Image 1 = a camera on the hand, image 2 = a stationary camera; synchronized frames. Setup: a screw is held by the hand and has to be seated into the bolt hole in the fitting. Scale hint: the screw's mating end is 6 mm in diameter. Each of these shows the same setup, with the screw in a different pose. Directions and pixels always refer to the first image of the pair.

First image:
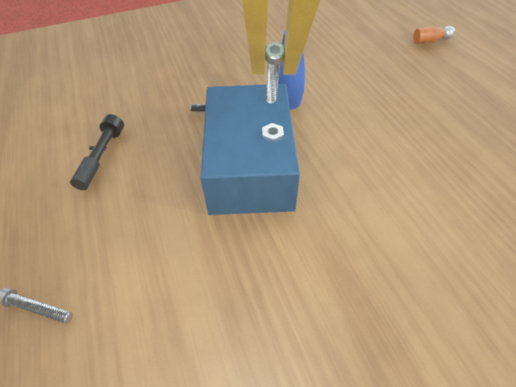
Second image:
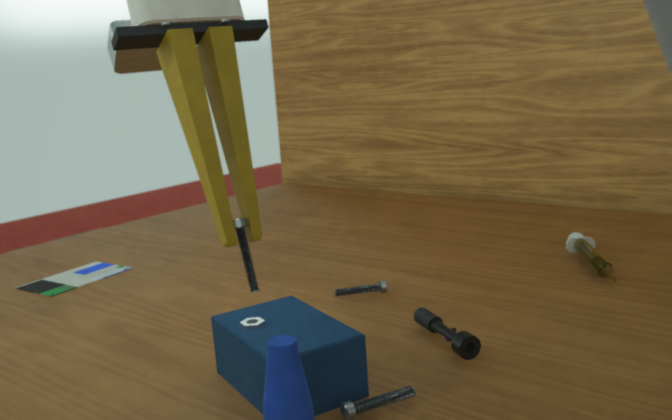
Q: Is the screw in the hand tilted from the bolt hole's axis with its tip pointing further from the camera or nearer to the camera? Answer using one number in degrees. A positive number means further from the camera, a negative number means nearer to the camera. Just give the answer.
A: +20

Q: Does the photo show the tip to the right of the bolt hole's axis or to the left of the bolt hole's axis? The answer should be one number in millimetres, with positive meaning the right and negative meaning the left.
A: -1

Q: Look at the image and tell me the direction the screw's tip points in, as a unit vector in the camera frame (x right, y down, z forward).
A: [0.00, 0.30, 0.95]

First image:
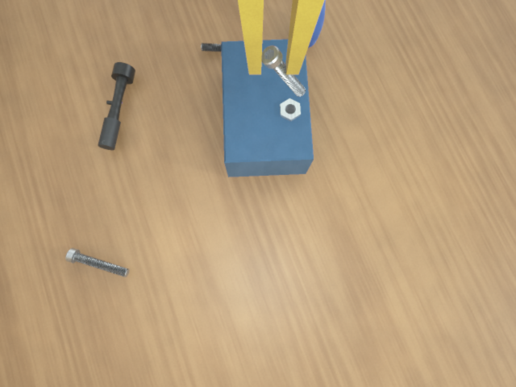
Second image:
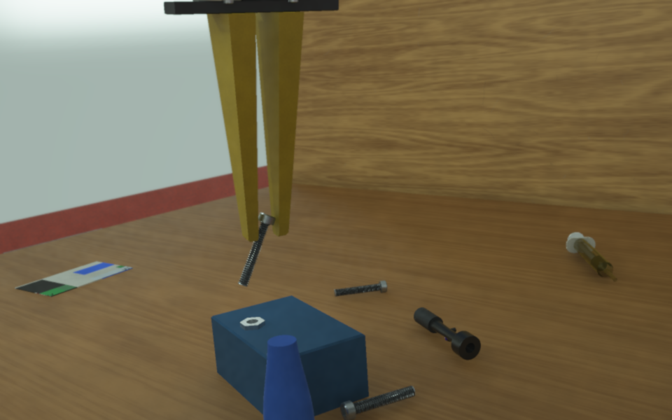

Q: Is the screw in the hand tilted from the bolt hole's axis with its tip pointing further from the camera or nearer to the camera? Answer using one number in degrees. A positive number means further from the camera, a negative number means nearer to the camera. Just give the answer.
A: +8

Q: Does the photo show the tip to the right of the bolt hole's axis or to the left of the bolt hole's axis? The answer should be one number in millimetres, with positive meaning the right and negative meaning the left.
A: +3

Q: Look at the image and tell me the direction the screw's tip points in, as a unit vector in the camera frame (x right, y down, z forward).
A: [0.46, 0.17, 0.87]
